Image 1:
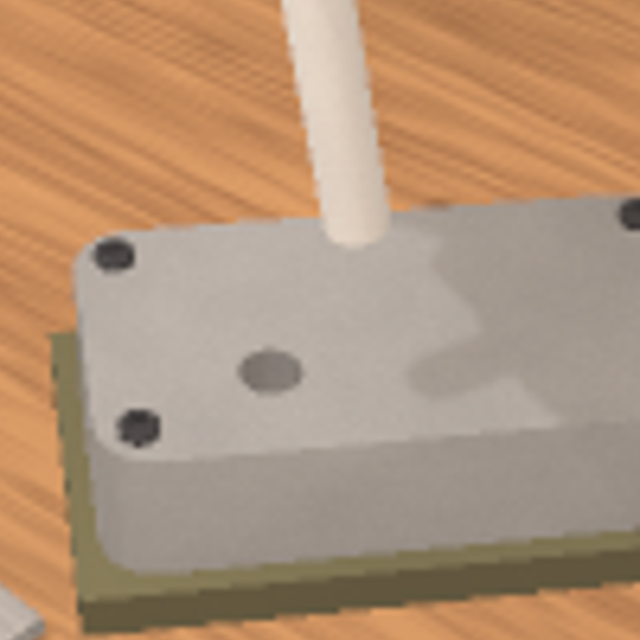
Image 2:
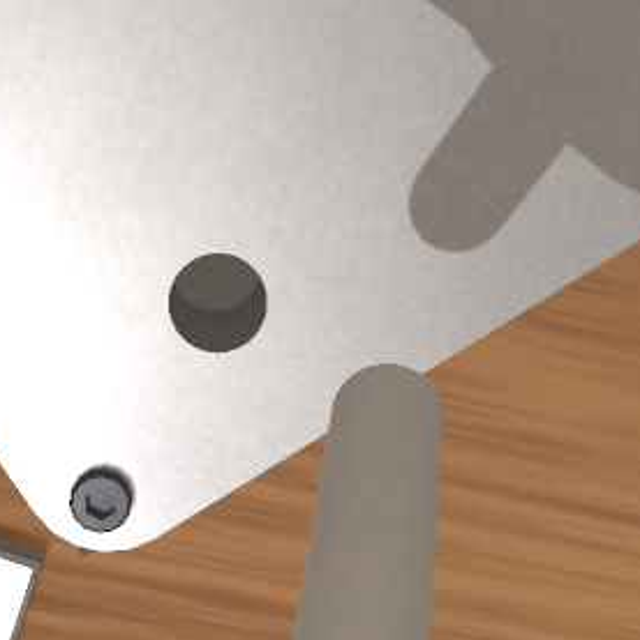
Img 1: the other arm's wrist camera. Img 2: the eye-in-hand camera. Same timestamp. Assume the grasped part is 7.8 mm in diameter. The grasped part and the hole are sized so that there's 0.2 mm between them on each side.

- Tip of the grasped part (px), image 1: (357, 222)
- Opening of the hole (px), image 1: (270, 371)
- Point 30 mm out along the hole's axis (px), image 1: (272, 185)
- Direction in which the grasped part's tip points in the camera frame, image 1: [0.11, 0.68, 0.73]
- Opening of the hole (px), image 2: (217, 303)
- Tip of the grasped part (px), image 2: (386, 416)
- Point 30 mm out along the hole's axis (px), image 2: (223, 398)
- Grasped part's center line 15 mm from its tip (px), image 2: (376, 505)
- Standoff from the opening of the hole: 29.6 mm
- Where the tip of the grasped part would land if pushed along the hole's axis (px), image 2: (357, 320)
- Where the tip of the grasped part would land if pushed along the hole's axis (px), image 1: (350, 406)

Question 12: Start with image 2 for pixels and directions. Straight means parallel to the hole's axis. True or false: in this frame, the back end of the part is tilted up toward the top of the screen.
False

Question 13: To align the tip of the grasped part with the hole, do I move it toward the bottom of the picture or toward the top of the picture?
Up

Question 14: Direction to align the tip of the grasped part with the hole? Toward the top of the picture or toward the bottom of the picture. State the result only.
Up

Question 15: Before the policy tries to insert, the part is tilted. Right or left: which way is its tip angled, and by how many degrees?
Right, 7 degrees

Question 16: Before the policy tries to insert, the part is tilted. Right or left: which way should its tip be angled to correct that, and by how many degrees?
Left, 7 degrees

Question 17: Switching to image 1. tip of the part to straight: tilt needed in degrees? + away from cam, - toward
-4°

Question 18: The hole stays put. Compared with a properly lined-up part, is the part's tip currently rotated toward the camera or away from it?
The tip is rotated 4° away from the camera.

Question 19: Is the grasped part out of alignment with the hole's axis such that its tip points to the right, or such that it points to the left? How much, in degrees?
9 degrees right

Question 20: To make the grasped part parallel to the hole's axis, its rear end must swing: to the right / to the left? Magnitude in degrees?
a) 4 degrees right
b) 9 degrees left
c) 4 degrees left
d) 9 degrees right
d
